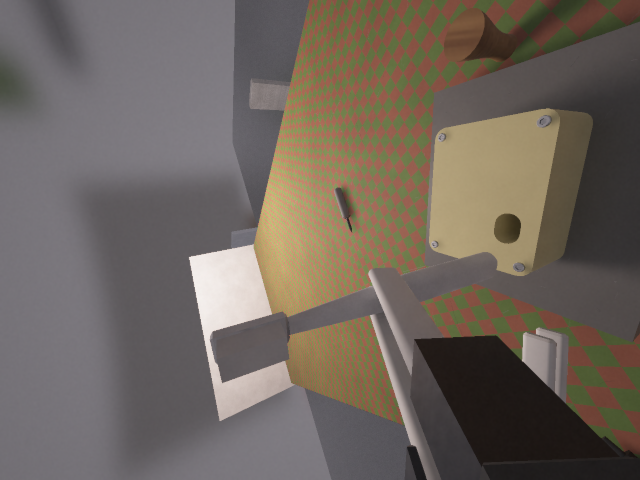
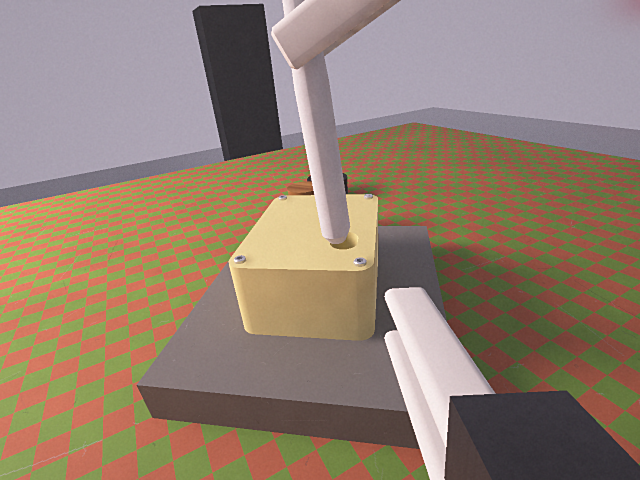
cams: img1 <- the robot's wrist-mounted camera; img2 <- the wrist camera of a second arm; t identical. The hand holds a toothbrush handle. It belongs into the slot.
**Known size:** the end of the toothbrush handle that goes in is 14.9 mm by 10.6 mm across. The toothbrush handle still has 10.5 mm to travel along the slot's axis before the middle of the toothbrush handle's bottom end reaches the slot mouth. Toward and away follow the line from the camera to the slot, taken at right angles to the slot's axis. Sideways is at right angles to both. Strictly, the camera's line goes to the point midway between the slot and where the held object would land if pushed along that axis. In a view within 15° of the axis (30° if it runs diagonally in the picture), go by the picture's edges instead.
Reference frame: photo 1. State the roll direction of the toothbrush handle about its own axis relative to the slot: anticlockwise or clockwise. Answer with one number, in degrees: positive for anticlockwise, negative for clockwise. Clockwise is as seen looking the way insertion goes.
-1

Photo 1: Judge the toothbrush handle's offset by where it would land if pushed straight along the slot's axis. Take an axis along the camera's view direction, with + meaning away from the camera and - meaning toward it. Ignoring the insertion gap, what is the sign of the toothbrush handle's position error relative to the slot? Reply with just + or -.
+

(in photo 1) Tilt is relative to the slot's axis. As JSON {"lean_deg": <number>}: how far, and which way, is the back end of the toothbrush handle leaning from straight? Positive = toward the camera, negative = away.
{"lean_deg": -4}

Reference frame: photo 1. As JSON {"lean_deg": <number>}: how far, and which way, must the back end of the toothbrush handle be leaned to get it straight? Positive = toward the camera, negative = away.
{"lean_deg": 4}

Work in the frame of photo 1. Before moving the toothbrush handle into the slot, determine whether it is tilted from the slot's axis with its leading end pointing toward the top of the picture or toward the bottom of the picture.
down

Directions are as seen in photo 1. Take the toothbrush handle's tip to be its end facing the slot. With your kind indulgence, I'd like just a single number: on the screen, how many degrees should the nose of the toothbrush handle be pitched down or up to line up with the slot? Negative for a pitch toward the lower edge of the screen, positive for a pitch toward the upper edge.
+3°
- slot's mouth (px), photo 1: [506, 228]
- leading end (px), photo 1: [491, 263]
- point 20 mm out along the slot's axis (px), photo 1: [485, 235]
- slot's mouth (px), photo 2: [344, 240]
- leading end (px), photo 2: [337, 238]
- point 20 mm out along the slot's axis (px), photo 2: [341, 199]
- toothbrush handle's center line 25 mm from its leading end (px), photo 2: [327, 178]
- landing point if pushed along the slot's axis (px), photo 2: [339, 261]
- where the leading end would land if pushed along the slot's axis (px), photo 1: [501, 259]
